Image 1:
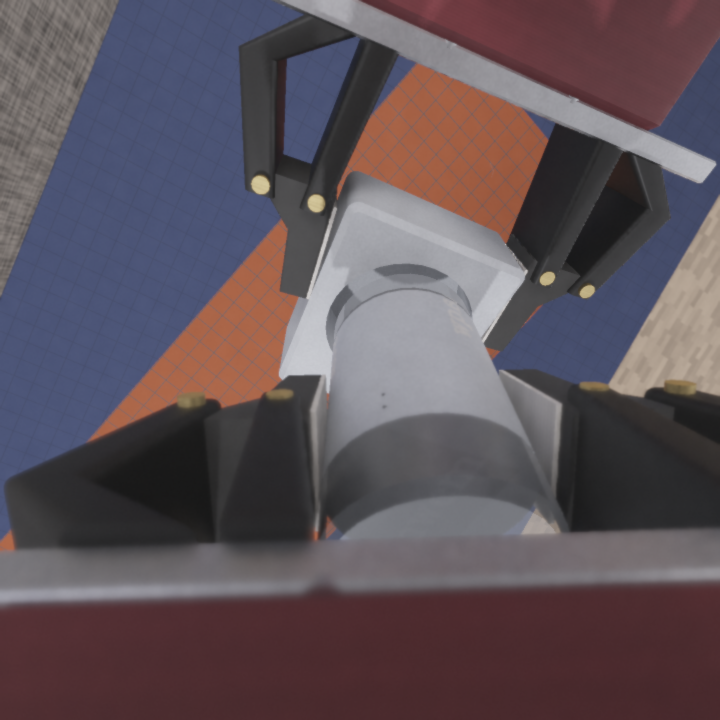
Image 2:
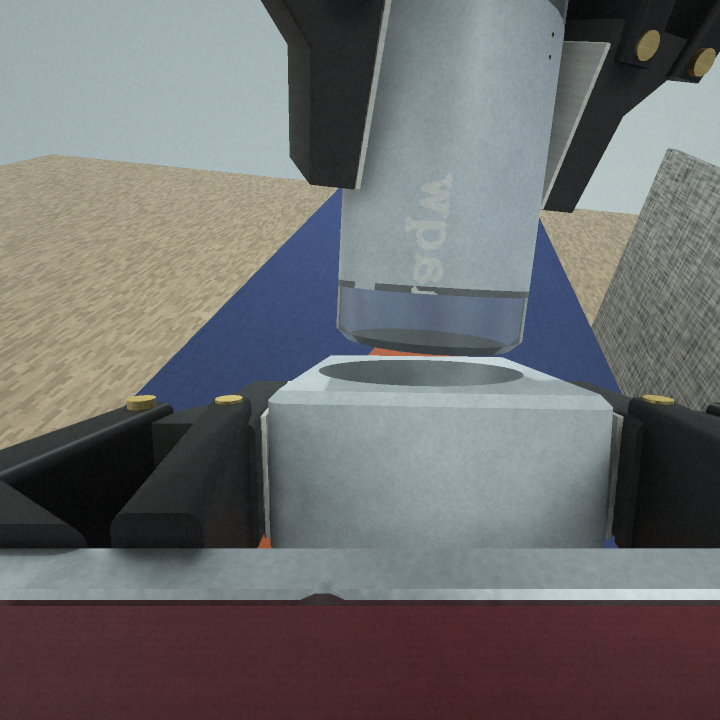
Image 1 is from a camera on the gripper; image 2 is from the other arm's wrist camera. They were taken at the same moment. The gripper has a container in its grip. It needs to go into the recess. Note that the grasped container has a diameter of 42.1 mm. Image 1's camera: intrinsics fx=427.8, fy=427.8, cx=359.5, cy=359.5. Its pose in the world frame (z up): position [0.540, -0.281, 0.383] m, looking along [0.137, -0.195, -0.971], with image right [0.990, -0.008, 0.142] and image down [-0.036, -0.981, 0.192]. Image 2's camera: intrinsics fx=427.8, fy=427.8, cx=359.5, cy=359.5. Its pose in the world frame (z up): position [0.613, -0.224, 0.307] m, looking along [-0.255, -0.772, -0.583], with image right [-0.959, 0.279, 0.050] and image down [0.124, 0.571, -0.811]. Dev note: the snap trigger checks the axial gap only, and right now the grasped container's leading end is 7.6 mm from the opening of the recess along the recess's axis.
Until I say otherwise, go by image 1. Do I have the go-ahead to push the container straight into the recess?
No. Tilt the container's back end 6° away from the camera, pivoting on its leading end. Shift the container 4 mm away from the camera. Then guide it straight in.
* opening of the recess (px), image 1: [398, 329]
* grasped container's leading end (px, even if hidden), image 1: [401, 334]
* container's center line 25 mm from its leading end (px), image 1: [410, 383]
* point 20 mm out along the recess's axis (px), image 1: [405, 370]
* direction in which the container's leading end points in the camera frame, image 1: [-0.01, -0.56, 0.83]
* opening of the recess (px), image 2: [418, 370]
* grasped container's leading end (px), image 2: [425, 339]
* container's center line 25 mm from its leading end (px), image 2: [435, 228]
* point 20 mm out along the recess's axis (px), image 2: [419, 287]
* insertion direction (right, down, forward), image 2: [0.00, 0.99, 0.10]
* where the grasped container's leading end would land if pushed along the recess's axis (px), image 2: [425, 371]
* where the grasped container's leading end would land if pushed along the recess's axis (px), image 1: [399, 320]
